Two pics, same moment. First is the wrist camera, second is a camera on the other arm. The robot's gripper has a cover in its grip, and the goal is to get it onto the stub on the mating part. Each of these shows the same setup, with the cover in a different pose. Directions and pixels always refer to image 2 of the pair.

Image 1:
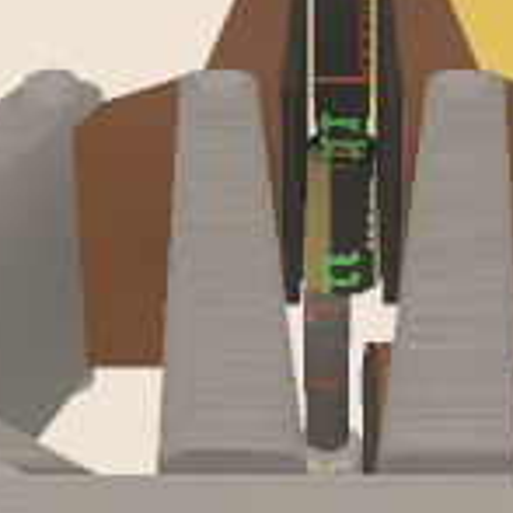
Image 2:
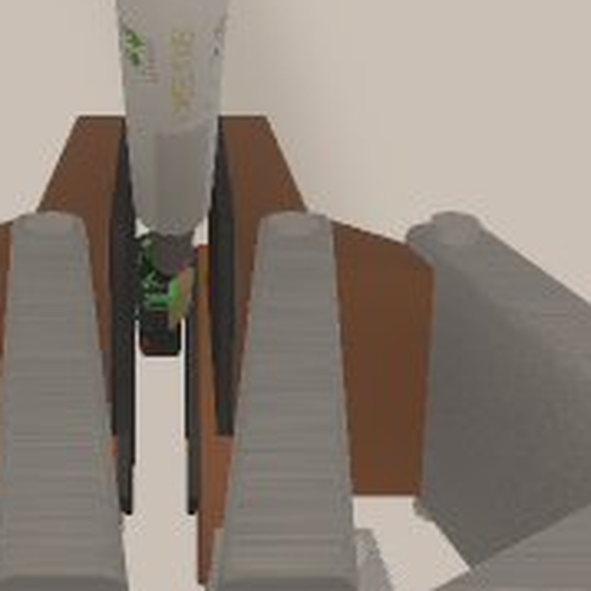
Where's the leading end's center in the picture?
[158, 263]

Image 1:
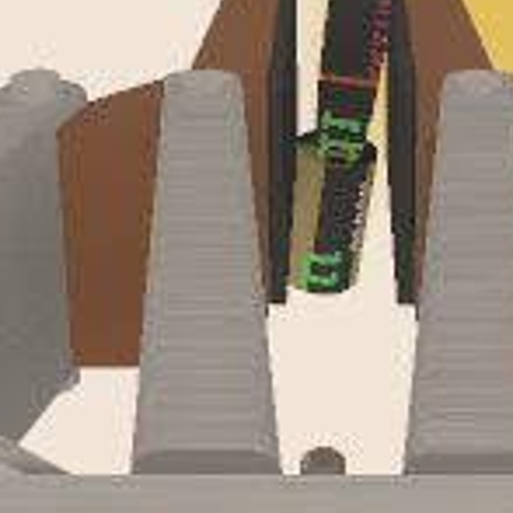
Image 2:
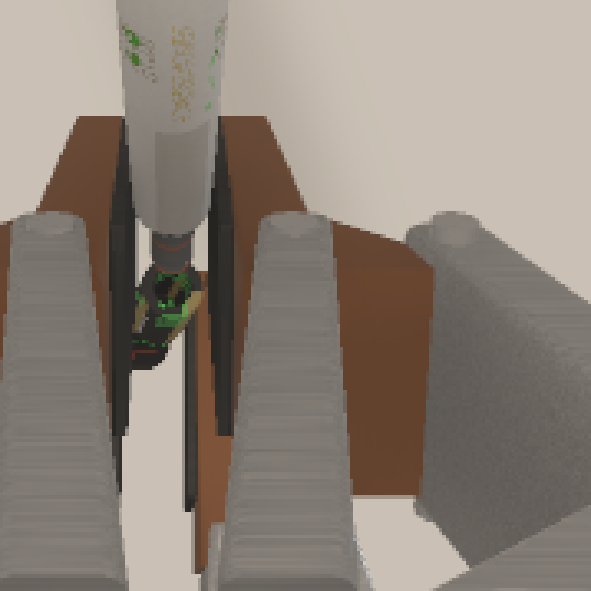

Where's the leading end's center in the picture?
[173, 287]

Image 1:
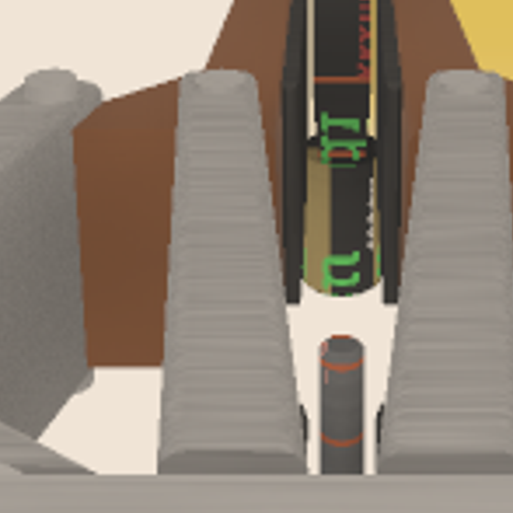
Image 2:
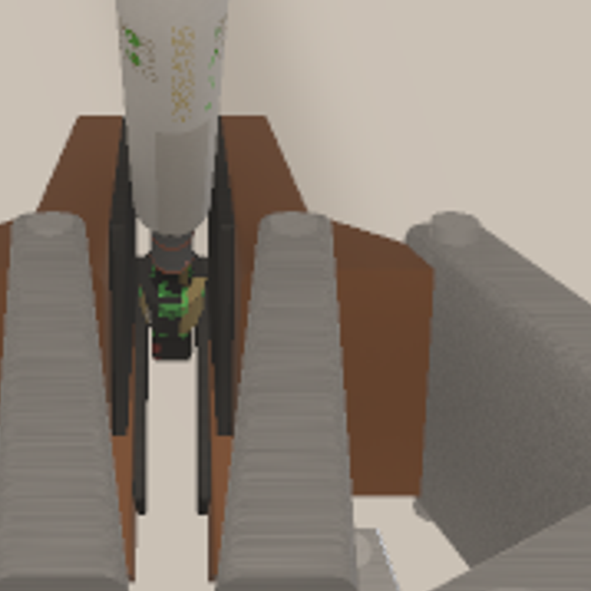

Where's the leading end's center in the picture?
[171, 274]

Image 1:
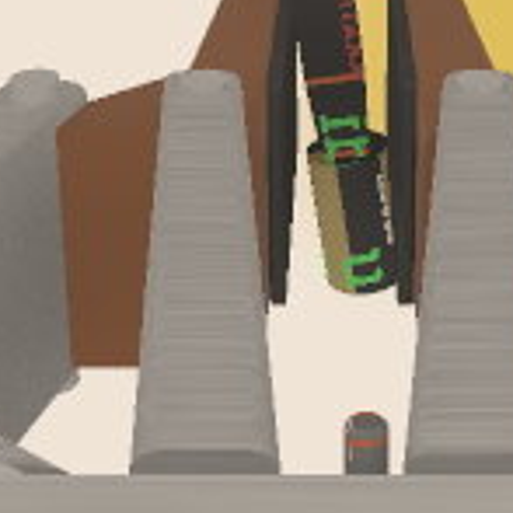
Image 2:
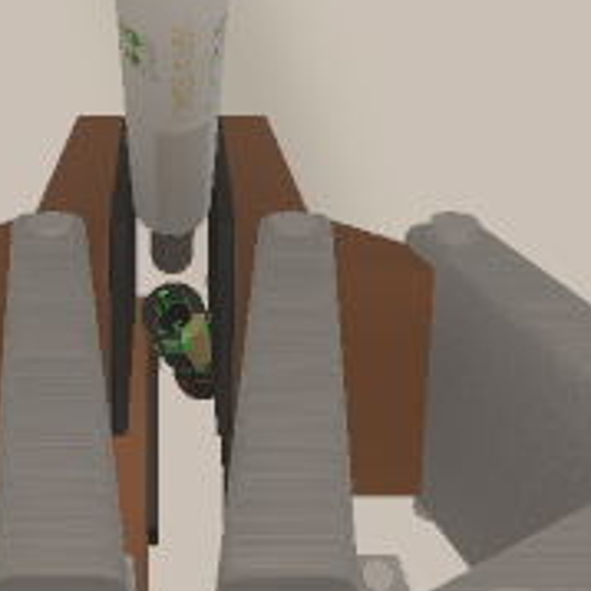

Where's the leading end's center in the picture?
[172, 312]

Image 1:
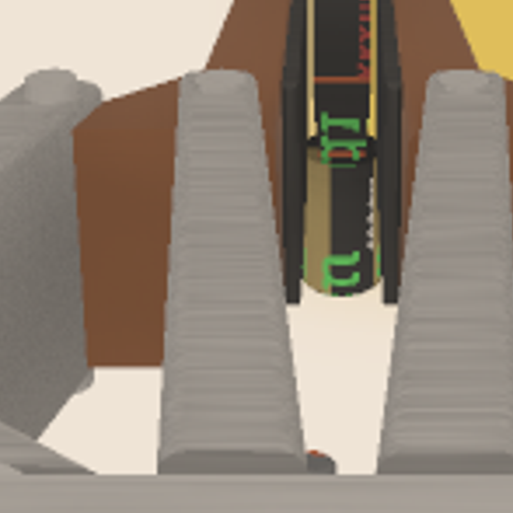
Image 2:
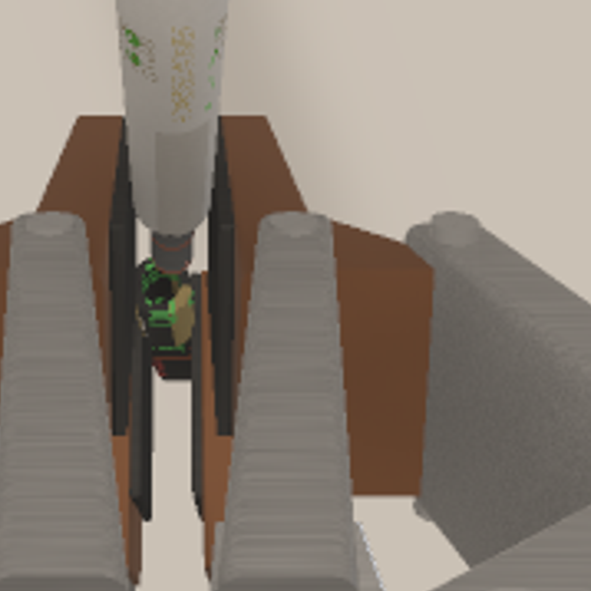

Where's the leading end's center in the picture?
[160, 284]

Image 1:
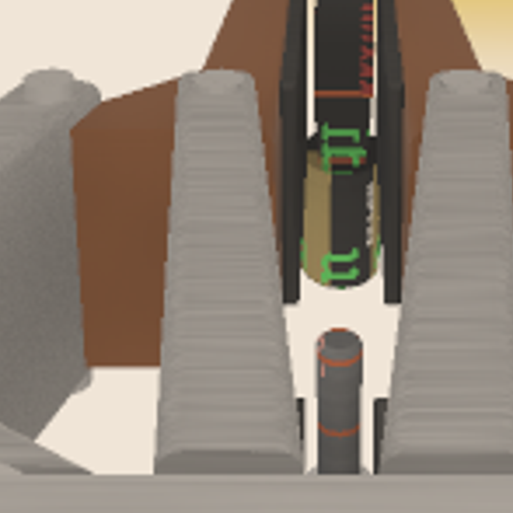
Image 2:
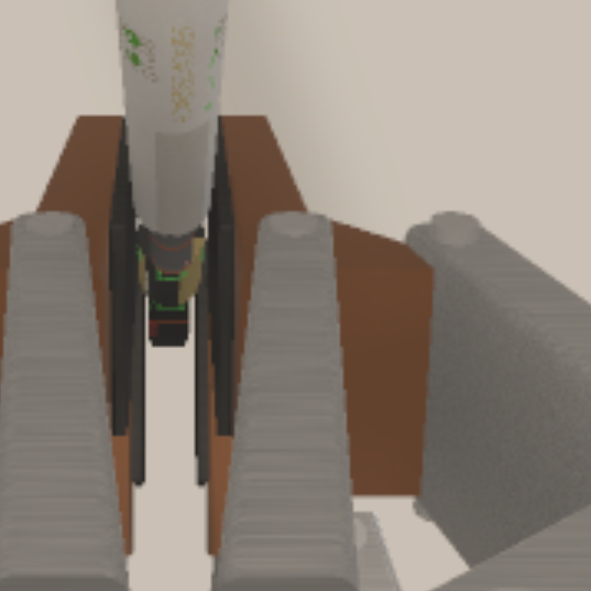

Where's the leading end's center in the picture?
[171, 234]
